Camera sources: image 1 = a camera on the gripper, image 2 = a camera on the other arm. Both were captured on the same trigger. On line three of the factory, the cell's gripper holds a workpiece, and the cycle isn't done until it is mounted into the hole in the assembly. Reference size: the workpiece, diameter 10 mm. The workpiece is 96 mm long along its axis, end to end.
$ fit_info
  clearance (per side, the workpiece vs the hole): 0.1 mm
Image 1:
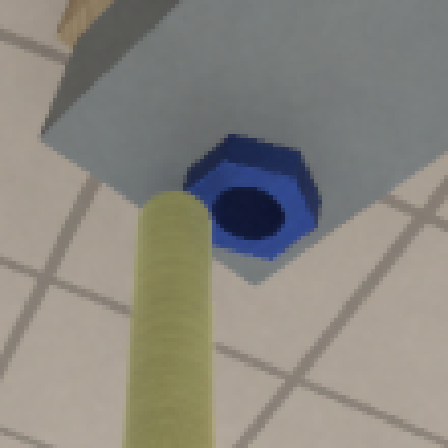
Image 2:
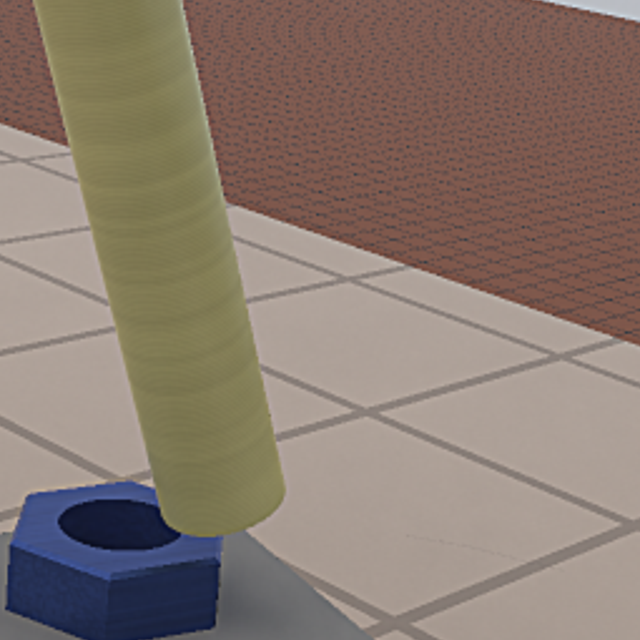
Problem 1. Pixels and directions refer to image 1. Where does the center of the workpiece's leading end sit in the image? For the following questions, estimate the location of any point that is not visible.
(174,223)
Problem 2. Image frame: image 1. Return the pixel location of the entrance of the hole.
(248,213)
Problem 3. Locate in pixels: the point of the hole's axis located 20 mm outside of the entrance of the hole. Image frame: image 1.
(224,319)
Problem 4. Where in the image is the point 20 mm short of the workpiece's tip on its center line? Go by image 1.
(172,299)
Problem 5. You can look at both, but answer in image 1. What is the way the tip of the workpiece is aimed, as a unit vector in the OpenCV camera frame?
[0.02, -0.63, 0.78]
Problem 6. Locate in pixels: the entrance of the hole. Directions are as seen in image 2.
(120,524)
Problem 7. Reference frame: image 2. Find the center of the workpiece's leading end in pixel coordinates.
(223,498)
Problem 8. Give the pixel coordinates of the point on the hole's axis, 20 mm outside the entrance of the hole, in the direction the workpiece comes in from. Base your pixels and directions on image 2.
(138,290)
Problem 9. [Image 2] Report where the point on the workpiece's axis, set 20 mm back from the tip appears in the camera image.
(172,276)
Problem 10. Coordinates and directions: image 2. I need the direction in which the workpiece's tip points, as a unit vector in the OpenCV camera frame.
[0.17, 0.88, 0.45]
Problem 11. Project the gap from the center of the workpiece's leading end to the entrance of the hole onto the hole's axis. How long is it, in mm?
5.2 mm
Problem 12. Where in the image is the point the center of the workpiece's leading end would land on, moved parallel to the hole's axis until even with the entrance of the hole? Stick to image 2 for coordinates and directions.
(217,558)
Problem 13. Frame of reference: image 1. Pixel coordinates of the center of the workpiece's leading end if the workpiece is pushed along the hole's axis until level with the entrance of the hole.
(181,197)
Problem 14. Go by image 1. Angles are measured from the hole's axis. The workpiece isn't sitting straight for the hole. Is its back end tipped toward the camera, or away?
Toward
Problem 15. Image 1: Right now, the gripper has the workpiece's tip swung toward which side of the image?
Left
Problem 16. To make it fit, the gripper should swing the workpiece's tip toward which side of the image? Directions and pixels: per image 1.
Right
